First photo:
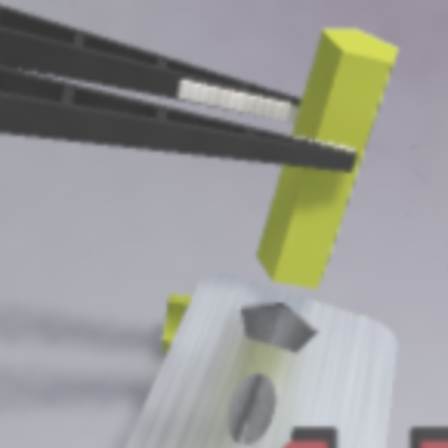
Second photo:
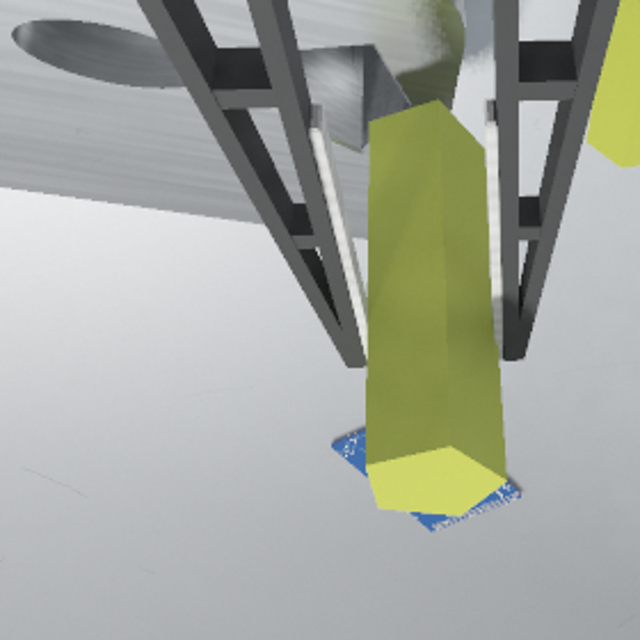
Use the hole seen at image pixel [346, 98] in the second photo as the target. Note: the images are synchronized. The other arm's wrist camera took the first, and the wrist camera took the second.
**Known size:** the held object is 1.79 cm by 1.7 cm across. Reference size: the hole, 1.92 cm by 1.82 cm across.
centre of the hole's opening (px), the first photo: (276, 325)
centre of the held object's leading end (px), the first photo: (292, 269)
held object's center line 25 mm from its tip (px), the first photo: (320, 179)
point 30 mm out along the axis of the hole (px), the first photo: (312, 218)
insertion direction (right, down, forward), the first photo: [-0.31, 0.84, 0.45]
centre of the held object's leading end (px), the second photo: (424, 151)
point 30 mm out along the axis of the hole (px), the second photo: (341, 246)
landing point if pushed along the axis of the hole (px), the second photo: (423, 109)
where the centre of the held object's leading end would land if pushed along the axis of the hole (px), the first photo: (282, 299)
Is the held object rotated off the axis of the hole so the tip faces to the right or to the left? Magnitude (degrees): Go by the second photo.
0°
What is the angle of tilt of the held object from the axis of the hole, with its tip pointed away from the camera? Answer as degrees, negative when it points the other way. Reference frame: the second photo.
1
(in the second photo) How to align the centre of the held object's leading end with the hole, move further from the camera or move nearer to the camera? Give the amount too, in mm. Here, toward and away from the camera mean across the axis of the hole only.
0.6 mm nearer
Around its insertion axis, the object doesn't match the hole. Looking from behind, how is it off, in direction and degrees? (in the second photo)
Counter-clockwise by 14°
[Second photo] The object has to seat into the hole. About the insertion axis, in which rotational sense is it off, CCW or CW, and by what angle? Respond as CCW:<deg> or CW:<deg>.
CCW:14
